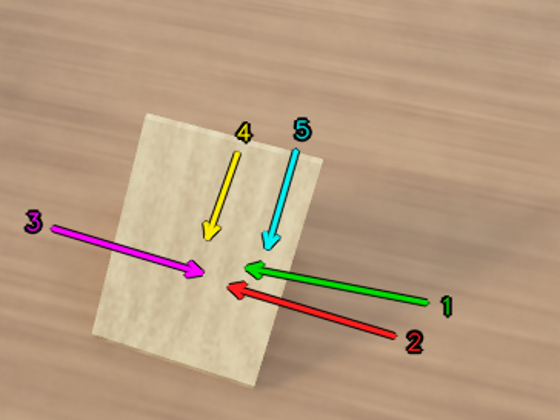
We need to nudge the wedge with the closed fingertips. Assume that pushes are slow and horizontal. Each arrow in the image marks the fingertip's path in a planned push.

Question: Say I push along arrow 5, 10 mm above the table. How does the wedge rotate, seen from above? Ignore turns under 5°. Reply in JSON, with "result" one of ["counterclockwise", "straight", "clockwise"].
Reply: {"result": "clockwise"}
